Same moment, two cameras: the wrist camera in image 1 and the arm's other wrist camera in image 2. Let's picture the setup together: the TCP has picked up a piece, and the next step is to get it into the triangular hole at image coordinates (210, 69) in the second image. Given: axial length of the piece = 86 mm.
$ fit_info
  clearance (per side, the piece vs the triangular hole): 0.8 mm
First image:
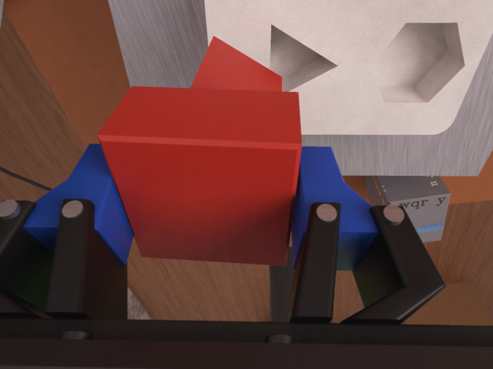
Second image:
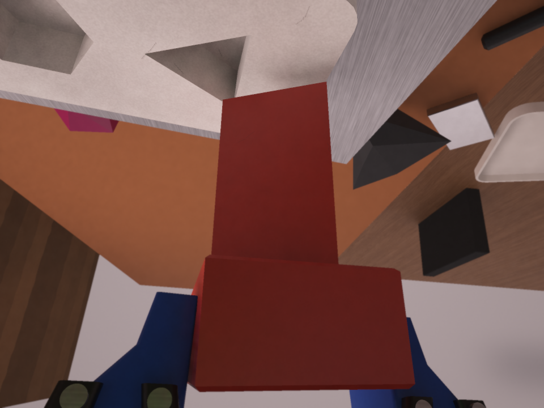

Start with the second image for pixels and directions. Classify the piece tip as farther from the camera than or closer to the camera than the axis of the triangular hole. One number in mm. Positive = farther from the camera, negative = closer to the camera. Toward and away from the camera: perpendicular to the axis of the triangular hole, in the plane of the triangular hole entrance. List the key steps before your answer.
The second image: tip at x=280, y=109, triangular hole at x=210, y=69
The first image: tip at x=238, y=75, triangular hole at x=292, y=65
Let g be the gap along the axis, d the offset away from the second image's camera, and s the offset to the right in the second image
s ≈ 25.5 mm
In the second image it looks 7.6 mm out along the axis: 0.75 g + 0.66 d - 0.08 s = 7.6
In the first image it looks -1.8 mm out along the axis: 0.38 g - 0.92 d - 0.14 s = -1.8
Solving: g = 10.7 mm, d = 2.5 mm
Answer: 2.5
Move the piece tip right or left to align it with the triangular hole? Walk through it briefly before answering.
Tip at x=280, y=109, triangular hole at x=210, y=69
Gap along the axis ≈ 10.7 mm
Pushed straight in, it lands at x=282, y=85
Its miss has a component of 73.5 px right
Scale that way ≈ 2.88 px/mm
Offset = 73.5 / 2.88 = 25.5 mm
Answer: left
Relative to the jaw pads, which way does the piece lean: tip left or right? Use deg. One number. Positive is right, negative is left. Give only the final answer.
-3
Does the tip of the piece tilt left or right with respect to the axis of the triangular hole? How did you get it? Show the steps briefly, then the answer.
Tip at x=280, y=109
50 mm back along its center line: x=280, y=249
If it were straight, that would be at x=270, y=249
The difference has a component of 9.5 px right
At about 3.38 px/mm, that's 9.5 / 3.38 = 2.8 mm
Its tail end leans asin(2.8 / 50) = 3° that way, so its tip points left
Answer: left
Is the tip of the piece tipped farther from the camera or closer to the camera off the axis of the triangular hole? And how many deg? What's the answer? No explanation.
1° farther
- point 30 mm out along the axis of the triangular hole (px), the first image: x=298, y=94
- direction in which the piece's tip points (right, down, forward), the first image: [0.07, -0.67, 0.74]
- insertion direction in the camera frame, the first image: [0.02, -0.66, 0.76]
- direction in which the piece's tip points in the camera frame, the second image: [0.00, -0.92, 0.40]
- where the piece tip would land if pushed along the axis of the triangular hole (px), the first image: x=239, y=66
